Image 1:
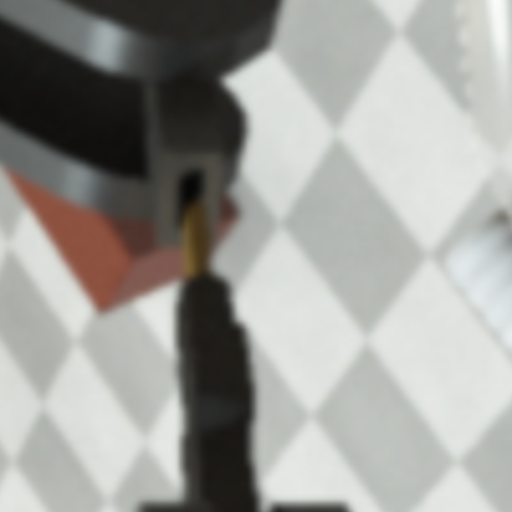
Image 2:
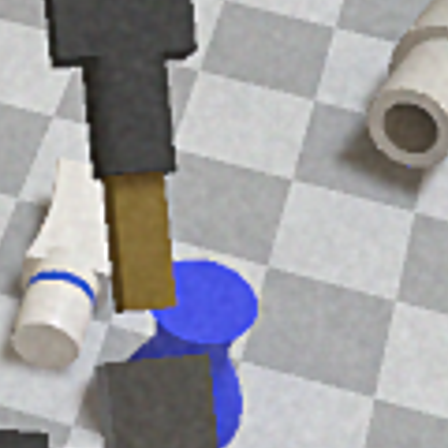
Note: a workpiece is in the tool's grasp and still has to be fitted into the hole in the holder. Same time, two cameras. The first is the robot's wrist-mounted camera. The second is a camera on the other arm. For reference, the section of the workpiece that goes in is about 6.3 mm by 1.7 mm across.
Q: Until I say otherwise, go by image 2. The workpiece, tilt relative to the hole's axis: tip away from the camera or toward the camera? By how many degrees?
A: 0°
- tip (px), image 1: (193, 230)
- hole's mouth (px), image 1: (189, 201)
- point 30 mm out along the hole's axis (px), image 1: (214, 399)
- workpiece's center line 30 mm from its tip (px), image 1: (217, 437)
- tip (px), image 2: (147, 310)
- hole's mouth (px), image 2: (151, 359)
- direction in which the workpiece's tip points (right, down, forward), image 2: [0.10, 1.00, 0.02]
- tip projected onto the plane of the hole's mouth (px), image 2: (152, 359)
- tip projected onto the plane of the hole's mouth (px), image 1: (190, 202)
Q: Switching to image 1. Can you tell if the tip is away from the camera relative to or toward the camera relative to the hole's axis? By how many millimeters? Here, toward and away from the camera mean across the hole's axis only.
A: away, 0.1 mm
